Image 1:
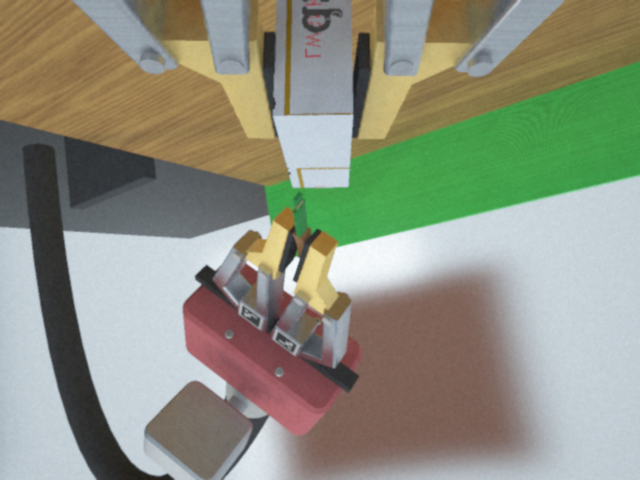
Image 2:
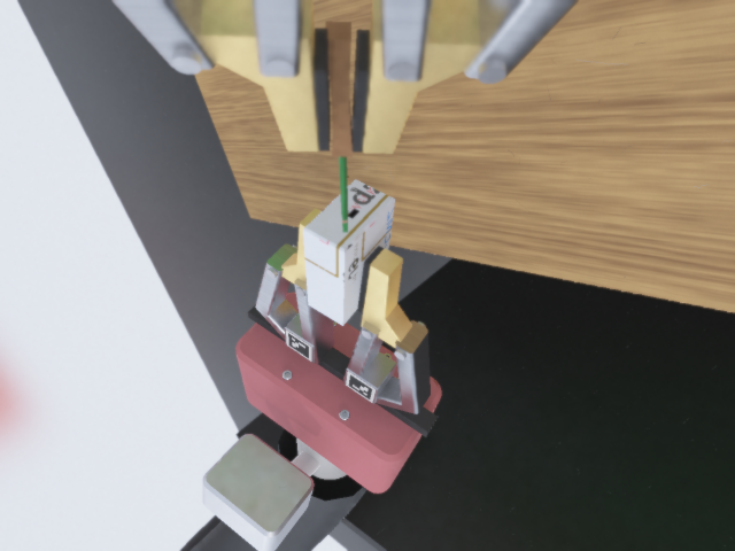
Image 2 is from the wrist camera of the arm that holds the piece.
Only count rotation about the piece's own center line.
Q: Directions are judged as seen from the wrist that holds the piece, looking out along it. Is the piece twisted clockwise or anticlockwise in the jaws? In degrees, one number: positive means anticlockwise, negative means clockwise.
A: 0
